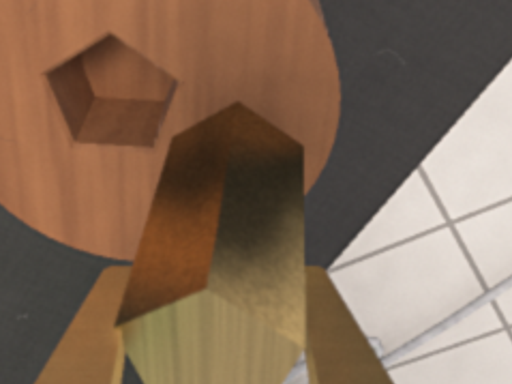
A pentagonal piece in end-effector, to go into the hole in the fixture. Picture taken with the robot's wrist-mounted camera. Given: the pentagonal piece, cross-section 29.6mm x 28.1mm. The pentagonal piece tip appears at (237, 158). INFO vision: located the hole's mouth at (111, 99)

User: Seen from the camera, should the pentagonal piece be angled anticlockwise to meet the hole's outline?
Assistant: No

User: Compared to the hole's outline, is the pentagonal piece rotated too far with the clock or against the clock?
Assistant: against

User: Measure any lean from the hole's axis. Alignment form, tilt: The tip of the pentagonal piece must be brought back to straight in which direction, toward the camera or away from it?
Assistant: The tip must be brought back 4° away from the camera.

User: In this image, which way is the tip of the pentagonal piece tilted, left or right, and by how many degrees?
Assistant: Right, 4 degrees

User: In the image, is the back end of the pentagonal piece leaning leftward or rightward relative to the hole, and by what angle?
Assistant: Leftward, 4°

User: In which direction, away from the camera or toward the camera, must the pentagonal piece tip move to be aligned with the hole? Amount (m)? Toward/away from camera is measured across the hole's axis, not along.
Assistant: toward, 0.0039 m

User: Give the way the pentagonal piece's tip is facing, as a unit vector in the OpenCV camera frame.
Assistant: [0.12, -0.47, 0.87]

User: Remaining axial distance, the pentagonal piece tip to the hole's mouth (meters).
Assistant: 0.0082 m

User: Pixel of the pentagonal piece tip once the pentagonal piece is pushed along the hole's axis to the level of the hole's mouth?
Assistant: (237, 138)

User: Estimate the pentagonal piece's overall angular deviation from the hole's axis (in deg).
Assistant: 6°
